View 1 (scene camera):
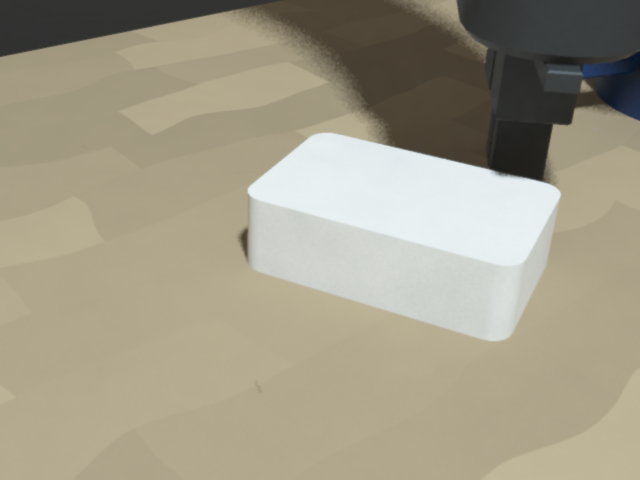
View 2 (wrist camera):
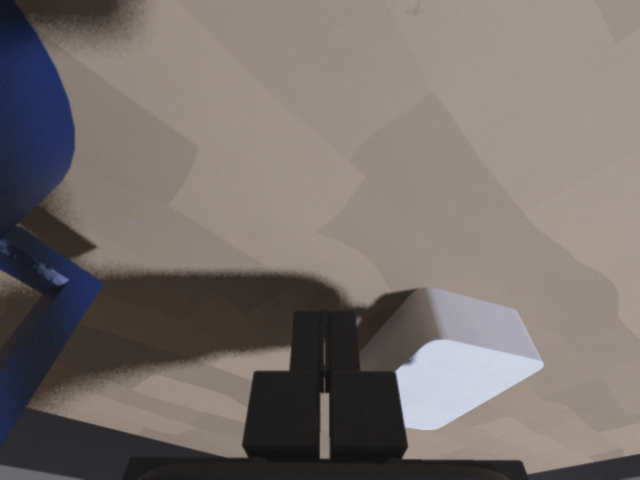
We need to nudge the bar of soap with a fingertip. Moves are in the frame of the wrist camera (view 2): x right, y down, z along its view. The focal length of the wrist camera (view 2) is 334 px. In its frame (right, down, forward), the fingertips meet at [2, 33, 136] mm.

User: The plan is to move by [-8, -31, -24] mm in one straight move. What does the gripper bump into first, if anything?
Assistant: Nothing
